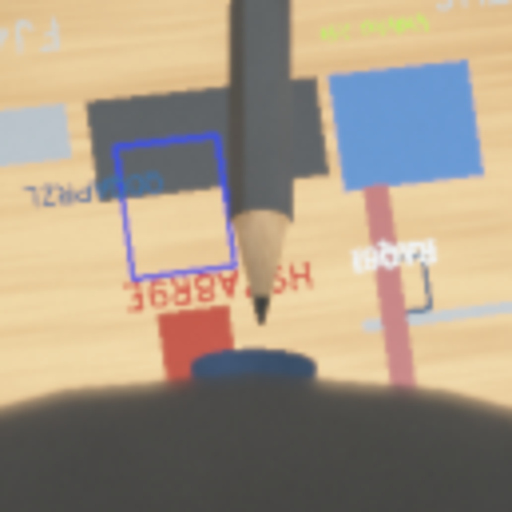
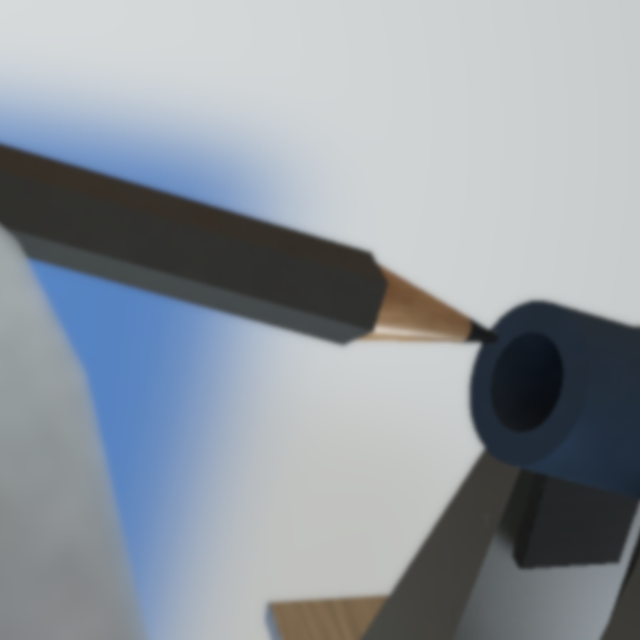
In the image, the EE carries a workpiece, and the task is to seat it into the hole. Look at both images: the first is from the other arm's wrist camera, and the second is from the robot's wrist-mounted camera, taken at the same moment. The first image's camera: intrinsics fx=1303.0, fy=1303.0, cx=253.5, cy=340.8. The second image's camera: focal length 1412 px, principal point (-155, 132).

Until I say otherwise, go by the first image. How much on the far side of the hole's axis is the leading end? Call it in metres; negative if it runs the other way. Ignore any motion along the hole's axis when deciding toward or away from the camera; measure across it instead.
0.004

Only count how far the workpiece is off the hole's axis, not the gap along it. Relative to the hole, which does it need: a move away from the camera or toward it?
toward
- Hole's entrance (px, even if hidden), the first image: (254, 365)
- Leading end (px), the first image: (261, 324)
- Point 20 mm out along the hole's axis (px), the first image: (254, 216)
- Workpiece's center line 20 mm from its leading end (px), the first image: (260, 181)
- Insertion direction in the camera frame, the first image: [0.00, 0.96, -0.28]
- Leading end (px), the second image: (494, 338)
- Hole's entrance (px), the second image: (525, 381)
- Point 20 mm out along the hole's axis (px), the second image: (339, 329)
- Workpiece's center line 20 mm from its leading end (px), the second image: (301, 282)
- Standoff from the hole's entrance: 0.007 m
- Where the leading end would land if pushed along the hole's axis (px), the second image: (557, 355)
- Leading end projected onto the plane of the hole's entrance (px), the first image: (261, 374)

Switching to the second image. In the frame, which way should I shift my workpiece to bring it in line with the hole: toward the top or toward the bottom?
bottom

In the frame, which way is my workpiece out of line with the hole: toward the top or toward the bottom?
top
